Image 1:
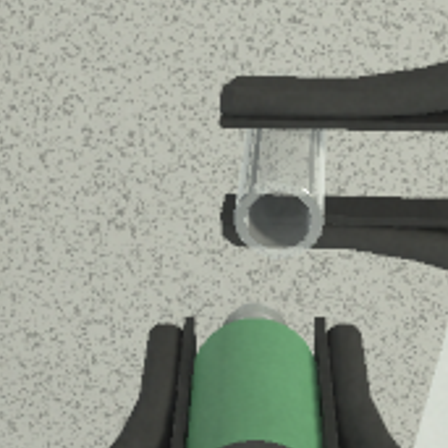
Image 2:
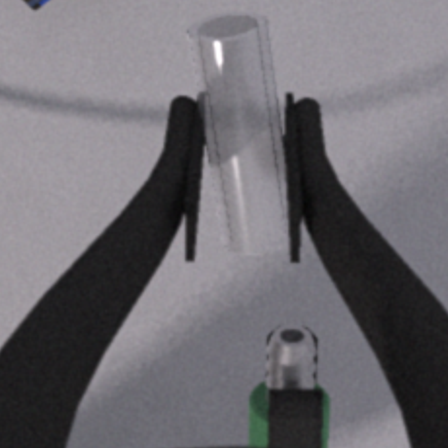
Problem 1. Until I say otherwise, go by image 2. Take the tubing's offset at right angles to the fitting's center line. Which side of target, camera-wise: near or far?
Near.

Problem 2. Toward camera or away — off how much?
3.3 mm toward the camera.

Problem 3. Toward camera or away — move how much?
3.3 mm away from the camera.

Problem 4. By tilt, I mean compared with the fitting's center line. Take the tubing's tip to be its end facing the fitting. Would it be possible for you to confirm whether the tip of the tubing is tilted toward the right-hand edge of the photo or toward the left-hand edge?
It is tilted toward the right-hand edge.

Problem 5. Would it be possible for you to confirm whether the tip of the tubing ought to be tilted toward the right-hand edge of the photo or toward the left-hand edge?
It ought to be tilted toward the left-hand edge.

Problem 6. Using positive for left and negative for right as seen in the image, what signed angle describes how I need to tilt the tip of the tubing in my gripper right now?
8.4°

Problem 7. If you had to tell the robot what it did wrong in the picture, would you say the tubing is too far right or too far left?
I'd say it's too far left.

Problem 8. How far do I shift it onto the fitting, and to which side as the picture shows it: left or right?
5.9 mm to the right

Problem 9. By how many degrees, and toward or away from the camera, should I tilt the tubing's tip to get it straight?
3.5 degrees, toward the camera.

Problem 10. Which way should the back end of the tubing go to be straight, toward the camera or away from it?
Away from the camera, by 3.5°.
